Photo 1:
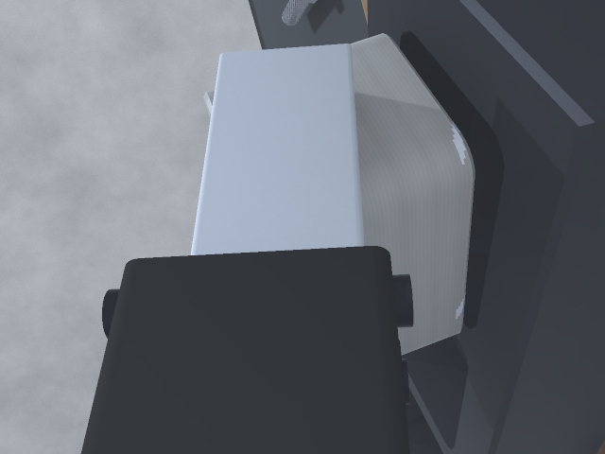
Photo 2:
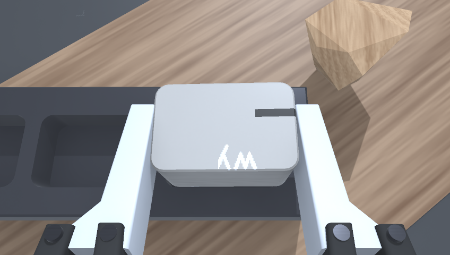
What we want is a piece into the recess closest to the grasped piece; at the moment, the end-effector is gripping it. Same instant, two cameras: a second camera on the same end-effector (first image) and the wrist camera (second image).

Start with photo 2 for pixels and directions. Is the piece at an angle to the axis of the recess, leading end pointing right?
yes
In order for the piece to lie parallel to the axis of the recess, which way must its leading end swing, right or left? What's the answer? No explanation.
left
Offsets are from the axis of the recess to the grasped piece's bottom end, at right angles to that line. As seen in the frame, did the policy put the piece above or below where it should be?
Below
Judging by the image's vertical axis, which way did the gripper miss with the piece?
Down
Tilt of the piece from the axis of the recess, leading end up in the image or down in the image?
down
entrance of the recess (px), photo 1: (439, 191)
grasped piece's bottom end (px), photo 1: (425, 193)
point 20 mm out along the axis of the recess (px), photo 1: (338, 226)
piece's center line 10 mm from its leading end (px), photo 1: (373, 211)
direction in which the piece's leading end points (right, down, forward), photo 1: [0.94, -0.33, 0.11]
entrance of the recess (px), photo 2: (223, 149)
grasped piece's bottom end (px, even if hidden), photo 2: (227, 149)
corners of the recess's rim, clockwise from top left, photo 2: (168, 114), (278, 114), (282, 187), (164, 187)
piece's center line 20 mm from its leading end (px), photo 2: (225, 135)
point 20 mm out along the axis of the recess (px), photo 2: (222, 137)
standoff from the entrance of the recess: 0.0034 m
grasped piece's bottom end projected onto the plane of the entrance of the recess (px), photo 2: (227, 151)
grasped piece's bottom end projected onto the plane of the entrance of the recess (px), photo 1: (442, 187)
